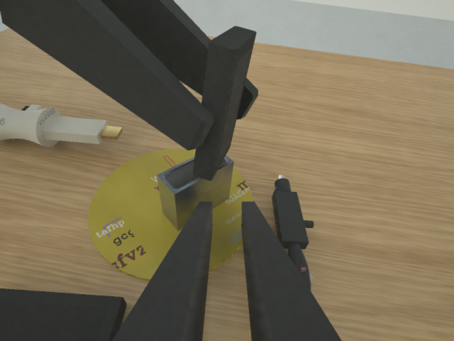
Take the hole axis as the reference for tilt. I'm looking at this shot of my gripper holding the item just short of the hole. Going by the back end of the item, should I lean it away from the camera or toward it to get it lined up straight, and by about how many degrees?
Toward the camera, 4°

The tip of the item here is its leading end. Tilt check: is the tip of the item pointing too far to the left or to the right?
left

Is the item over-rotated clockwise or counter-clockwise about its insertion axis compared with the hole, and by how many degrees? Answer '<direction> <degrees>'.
counter-clockwise 31

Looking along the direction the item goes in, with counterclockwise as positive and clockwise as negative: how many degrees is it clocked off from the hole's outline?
31°

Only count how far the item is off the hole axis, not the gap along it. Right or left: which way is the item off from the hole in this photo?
It's off to the right.

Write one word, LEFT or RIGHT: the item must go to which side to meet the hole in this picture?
LEFT

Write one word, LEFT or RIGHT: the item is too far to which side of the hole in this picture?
RIGHT

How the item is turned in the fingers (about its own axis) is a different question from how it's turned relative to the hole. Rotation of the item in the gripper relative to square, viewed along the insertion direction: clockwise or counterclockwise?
Counterclockwise
